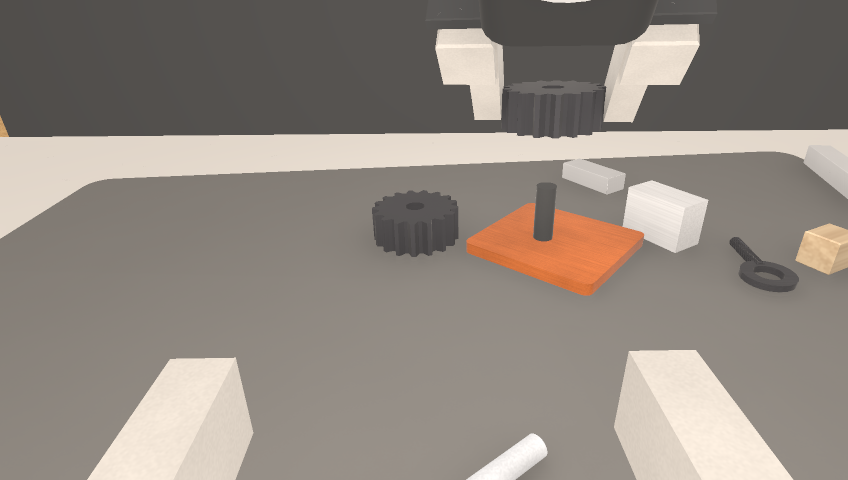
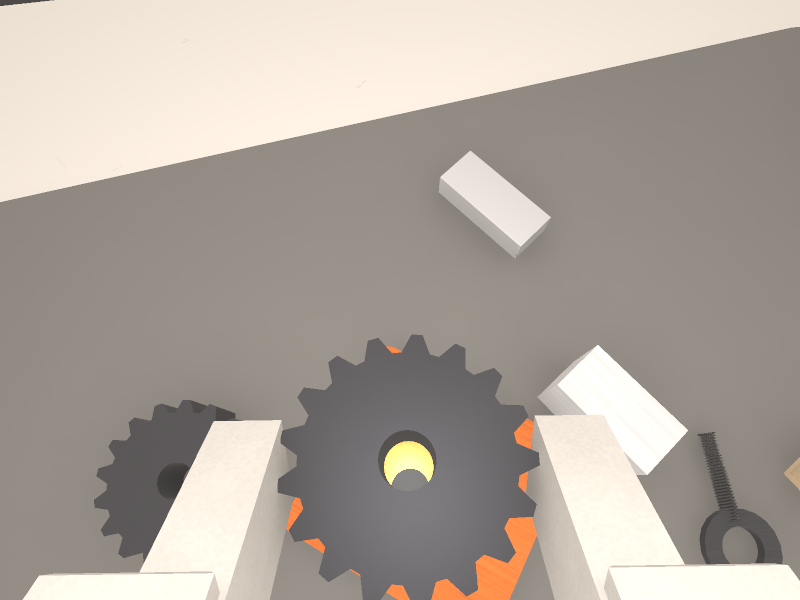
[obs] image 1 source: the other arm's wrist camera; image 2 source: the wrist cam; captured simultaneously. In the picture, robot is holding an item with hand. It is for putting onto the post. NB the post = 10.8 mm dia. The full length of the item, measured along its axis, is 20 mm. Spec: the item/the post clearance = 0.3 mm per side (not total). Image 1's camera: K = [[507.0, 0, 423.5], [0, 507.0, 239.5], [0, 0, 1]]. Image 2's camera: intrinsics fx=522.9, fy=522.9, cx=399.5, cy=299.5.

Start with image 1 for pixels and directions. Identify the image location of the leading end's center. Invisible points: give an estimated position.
(550, 127)
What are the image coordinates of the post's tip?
(546, 185)
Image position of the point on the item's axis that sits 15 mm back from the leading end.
(552, 97)
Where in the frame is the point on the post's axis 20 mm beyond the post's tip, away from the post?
(549, 149)
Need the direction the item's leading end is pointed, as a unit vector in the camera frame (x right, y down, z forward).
[0.04, 0.91, 0.41]
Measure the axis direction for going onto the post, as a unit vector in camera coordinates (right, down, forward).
[0.04, 0.89, 0.46]
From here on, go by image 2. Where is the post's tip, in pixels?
(410, 488)
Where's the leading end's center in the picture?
(408, 466)
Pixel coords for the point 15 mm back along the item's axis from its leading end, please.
(407, 461)
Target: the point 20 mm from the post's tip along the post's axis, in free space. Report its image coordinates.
(410, 490)
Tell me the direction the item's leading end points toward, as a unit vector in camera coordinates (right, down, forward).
[0.03, 0.36, 0.93]
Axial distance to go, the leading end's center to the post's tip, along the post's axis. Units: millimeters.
30 mm
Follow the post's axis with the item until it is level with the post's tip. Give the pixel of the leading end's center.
(408, 468)
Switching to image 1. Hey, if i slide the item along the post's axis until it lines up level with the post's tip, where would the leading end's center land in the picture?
(546, 182)
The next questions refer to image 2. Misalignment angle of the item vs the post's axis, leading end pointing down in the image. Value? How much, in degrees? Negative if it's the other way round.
3
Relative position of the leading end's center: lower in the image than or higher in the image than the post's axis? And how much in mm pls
5 mm higher
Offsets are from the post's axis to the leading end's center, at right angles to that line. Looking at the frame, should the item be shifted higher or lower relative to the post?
Lower
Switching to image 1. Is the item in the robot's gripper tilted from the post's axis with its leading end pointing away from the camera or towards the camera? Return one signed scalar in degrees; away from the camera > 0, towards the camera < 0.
-3
